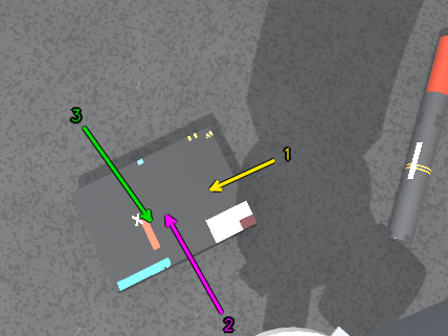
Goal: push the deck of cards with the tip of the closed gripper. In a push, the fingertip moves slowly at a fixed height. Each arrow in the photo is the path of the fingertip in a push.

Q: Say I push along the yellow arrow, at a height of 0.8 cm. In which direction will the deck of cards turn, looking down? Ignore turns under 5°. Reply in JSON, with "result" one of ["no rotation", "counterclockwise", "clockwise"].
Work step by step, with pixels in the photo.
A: The push goes from [273, 160] to [211, 189].
In the photo, it goes mostly left.
The center of mass is at [165, 209].
The push's line passes through the center of mass.
Pushing left, through the center of mass, slides it with almost no turn.
Answer: {"result": "no rotation"}
